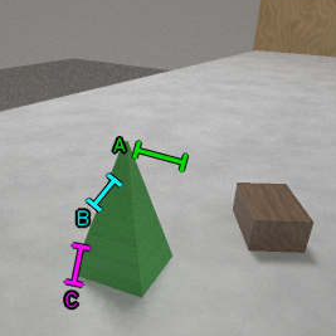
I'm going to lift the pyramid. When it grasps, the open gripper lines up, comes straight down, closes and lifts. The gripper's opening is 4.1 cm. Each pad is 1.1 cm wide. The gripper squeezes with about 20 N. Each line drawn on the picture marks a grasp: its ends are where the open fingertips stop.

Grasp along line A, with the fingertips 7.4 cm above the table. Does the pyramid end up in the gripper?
No.
